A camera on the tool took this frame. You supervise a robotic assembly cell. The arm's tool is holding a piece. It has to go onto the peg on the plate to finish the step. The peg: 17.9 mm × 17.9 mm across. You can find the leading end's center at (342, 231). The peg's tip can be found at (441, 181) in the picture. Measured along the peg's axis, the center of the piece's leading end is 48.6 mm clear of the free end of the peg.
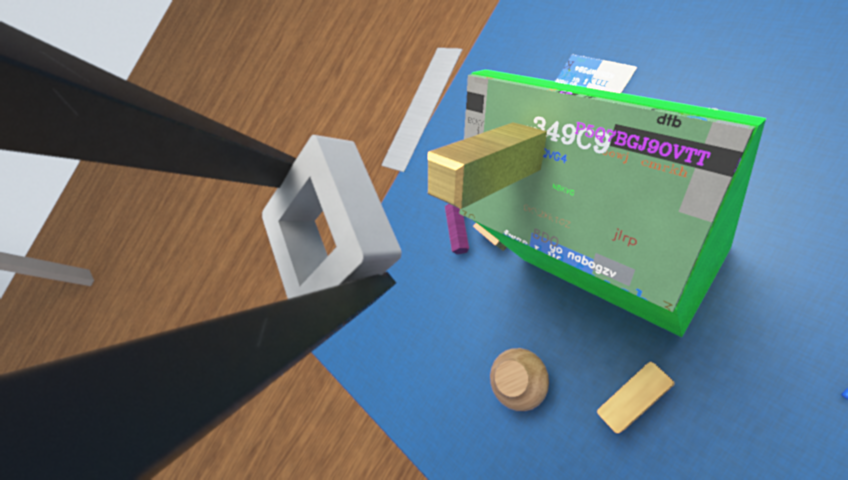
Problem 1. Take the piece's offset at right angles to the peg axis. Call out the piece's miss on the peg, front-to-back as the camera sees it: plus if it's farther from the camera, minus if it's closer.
-5.3 mm
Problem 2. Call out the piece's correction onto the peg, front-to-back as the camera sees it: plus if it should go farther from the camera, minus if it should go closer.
+5.3 mm
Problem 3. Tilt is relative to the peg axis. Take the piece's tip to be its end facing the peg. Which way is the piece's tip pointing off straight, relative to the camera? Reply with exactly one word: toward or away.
away
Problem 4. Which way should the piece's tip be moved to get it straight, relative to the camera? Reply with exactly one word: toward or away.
toward
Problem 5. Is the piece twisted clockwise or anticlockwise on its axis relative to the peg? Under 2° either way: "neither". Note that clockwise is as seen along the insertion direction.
clockwise
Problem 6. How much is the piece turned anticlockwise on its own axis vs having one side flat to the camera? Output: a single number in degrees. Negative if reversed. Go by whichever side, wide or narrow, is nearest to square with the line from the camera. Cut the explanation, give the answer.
31
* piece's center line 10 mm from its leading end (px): (312, 232)
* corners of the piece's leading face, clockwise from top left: (353, 138), (404, 255), (333, 317), (297, 214)
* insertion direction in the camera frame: [0.71, -0.37, 0.60]
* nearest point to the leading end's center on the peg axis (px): (332, 227)
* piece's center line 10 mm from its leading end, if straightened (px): (313, 244)
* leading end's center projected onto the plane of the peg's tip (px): (452, 184)
